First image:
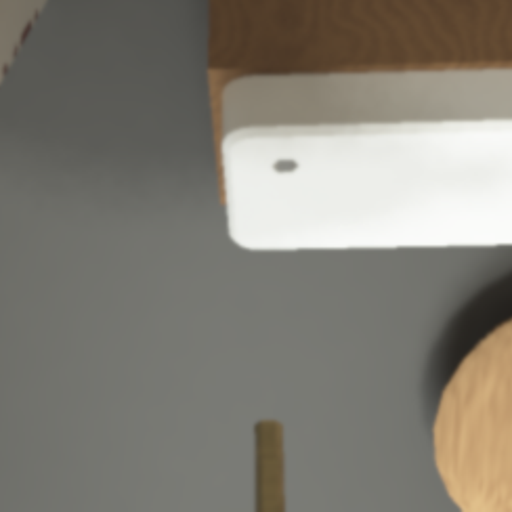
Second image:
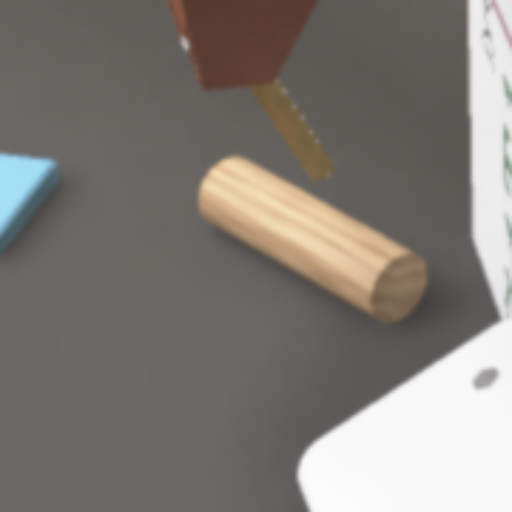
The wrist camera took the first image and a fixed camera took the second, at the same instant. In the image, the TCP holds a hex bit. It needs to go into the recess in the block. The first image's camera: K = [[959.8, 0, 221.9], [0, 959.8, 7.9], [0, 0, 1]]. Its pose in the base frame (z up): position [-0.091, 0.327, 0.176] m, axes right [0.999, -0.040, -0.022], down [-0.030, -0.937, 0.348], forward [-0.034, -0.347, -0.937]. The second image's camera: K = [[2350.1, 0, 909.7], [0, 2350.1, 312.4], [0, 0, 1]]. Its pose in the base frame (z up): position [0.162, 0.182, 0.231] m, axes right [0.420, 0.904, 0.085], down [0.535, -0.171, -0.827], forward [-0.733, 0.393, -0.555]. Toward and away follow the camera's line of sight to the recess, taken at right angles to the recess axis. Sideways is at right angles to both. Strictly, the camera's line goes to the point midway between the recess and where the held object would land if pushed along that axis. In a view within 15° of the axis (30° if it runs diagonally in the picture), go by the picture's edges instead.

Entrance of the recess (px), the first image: (285, 166)
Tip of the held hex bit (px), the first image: (268, 423)
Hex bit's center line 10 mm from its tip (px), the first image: (269, 506)
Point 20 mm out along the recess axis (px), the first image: (291, 289)
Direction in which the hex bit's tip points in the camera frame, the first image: [0.02, -0.72, 0.69]
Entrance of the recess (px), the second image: (485, 377)
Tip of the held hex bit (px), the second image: (323, 172)
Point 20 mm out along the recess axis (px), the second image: (409, 280)
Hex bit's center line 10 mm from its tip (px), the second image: (283, 112)
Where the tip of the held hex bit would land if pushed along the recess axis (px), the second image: (473, 364)
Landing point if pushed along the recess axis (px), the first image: (261, 169)

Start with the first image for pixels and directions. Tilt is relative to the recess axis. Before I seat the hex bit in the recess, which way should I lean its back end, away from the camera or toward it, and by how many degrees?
Away from the camera, by 3 degrees.

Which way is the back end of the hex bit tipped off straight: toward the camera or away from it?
The back end is tipped toward the camera.

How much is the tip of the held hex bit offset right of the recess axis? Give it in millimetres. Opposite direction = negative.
-4

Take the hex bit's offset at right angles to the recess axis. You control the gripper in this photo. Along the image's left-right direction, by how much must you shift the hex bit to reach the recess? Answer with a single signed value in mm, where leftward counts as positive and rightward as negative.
-4 mm

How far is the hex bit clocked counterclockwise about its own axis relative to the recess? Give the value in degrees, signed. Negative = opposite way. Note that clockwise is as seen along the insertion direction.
0

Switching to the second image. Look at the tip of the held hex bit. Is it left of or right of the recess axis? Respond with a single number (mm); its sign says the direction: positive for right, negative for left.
0
